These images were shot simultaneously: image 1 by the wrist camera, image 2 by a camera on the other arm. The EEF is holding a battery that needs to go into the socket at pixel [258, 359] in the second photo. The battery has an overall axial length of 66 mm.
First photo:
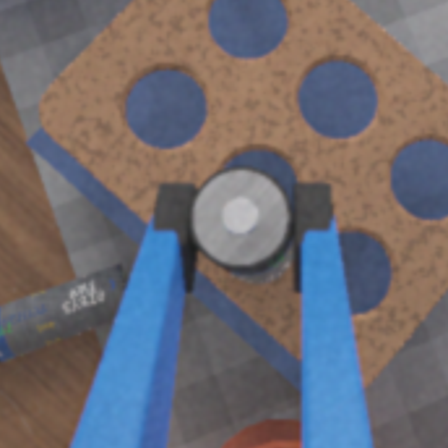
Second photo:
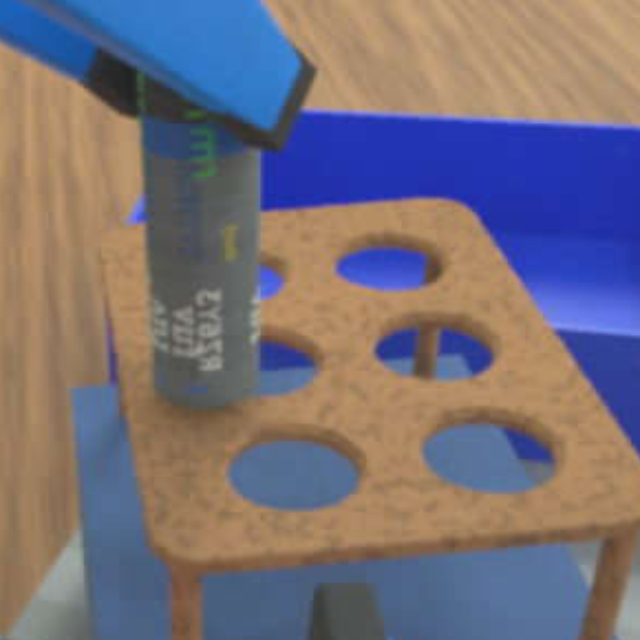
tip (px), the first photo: [257, 246]
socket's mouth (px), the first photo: [258, 189]
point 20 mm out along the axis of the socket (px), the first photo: [259, 180]
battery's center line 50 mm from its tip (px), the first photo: [245, 226]
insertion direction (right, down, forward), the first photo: [-0.07, 0.17, 0.98]
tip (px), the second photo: [205, 383]
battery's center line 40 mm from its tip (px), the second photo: [200, 156]
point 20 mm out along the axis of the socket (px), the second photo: [261, 259]
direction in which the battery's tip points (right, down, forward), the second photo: [0.08, 0.82, 0.56]
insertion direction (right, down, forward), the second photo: [0.06, 0.78, 0.62]
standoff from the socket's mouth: 2.3 mm
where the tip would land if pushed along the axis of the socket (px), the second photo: [205, 394]
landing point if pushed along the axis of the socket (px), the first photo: [257, 247]
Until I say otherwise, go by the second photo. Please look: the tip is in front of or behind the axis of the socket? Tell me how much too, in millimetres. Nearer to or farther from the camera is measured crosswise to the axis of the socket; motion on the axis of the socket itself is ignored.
in front, 11.1 mm
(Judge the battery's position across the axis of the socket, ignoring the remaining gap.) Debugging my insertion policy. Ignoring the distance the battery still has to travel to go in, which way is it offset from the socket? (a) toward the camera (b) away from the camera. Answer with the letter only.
a
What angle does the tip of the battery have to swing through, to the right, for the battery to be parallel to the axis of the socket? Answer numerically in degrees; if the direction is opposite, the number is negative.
-2
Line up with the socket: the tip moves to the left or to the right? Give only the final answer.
right
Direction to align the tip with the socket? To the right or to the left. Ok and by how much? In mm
right, 9.1 mm
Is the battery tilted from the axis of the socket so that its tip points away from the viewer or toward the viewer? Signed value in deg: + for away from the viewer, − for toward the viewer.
-4
